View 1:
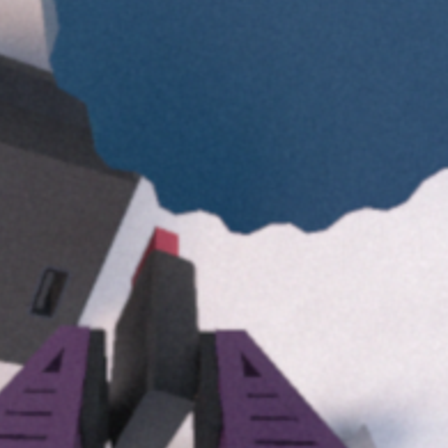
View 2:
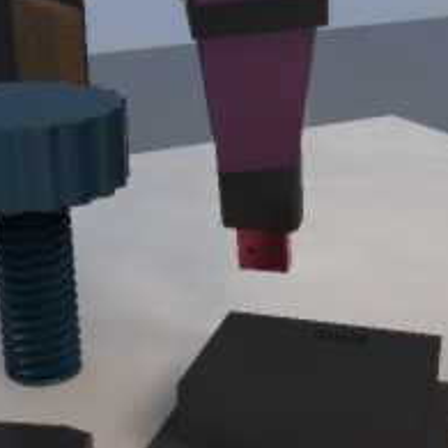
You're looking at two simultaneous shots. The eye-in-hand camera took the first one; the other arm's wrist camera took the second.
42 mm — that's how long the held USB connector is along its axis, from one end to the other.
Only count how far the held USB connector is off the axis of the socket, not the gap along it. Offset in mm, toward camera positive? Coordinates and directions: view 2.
-17.0 mm
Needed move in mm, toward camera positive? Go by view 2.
17.0 mm
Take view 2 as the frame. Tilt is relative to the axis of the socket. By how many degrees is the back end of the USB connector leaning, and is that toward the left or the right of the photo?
3°, toward the left.
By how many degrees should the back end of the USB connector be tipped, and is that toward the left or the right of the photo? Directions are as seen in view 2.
3°, toward the right.
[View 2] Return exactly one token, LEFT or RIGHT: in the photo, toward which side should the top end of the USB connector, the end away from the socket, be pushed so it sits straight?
RIGHT
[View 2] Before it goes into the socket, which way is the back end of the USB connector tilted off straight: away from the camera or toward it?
The back end is tilted 10° toward the camera.
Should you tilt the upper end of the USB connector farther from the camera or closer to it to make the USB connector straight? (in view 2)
farther
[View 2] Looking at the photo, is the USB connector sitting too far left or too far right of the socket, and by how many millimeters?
Too far left, 17.8 mm
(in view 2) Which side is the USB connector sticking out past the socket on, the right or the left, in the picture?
left
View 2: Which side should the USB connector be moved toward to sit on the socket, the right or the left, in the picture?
right
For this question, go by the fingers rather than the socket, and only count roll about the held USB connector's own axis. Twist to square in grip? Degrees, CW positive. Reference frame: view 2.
-21°
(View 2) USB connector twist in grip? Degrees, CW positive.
+21°
